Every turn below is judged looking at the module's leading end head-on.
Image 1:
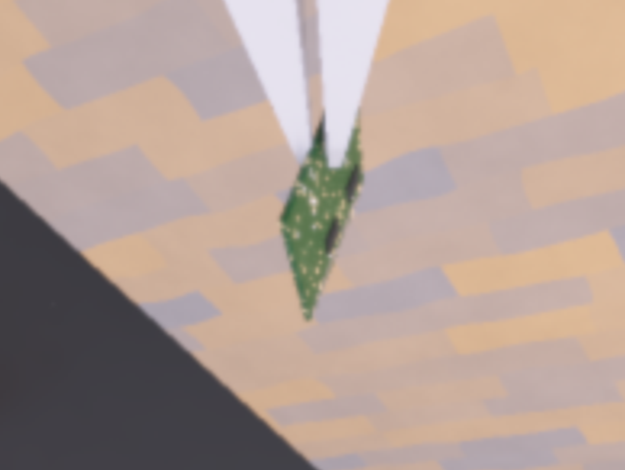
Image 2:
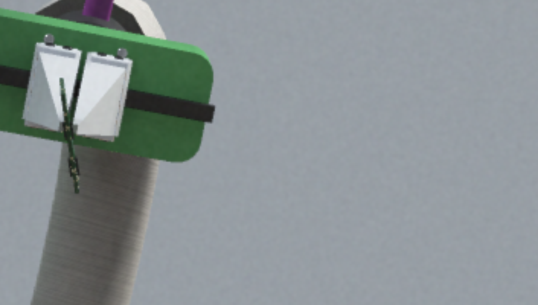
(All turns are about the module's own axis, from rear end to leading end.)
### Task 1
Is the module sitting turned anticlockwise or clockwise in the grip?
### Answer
Anticlockwise
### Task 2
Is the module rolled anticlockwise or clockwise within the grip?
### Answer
Anticlockwise
